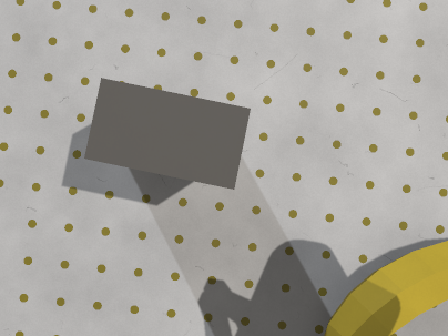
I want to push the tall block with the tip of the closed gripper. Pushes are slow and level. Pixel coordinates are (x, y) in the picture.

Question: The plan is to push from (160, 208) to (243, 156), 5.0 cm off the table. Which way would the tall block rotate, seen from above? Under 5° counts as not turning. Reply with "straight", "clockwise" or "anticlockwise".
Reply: anticlockwise
